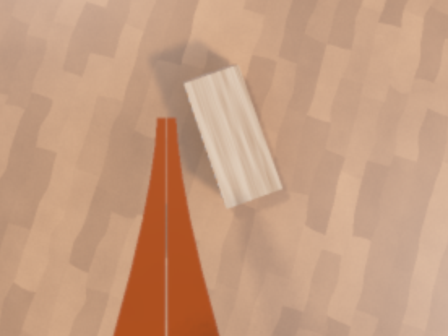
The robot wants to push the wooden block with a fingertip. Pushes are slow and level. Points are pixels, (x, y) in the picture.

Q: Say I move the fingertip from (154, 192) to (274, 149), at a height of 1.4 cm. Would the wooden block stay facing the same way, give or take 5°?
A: No
